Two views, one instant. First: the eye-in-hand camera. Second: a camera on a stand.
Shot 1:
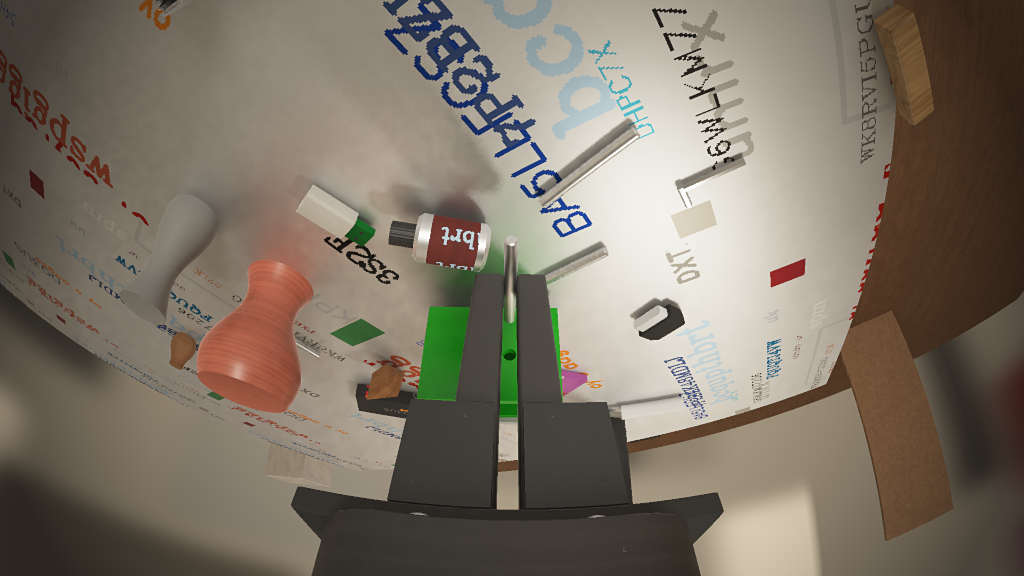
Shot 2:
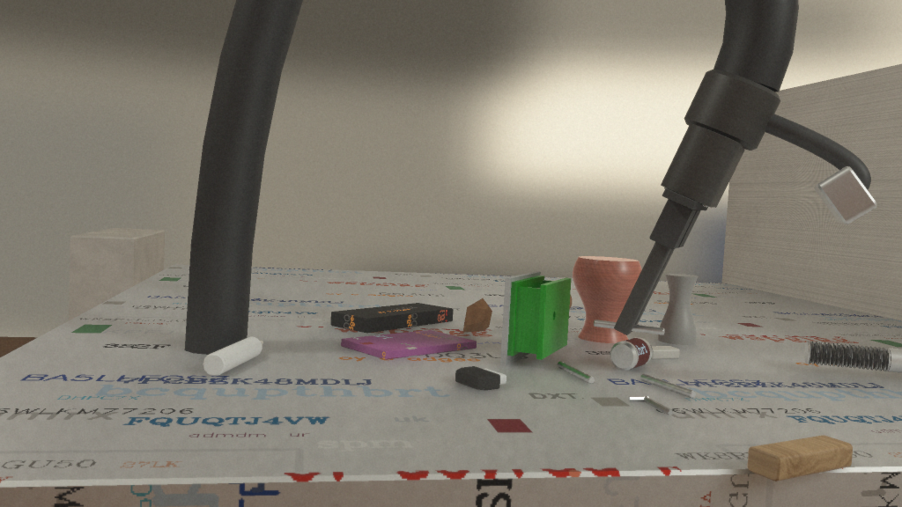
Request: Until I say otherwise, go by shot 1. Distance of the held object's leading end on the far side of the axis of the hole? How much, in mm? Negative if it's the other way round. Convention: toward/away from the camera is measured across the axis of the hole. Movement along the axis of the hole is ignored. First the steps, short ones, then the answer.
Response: Shot 1: tip at [509, 319], hole at [509, 354]
Shot 2: tip at [594, 323], hole at [554, 315]
Let g be the gap along the axis, d the offset away from shot 1's camera, and s the offset to the right in shot 1
s ≈ -0.1 mm
In shot 1 it looks 16.9 mm out along the axis: 0.45 g + 0.89 d = 16.9
In shot 2 it looks 31.7 mm out along the axis: 0.97 g + 0.04 d - 0.26 s = 31.7
Solving: g = 32.5 mm, d = 2.5 mm
Answer: 2.5
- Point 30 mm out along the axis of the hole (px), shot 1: [509, 326]
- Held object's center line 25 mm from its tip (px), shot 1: [510, 287]
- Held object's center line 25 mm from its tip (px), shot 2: [626, 326]
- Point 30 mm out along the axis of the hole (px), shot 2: [591, 319]
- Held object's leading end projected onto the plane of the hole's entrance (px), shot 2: [554, 318]
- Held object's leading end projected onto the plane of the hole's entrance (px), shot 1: [509, 350]
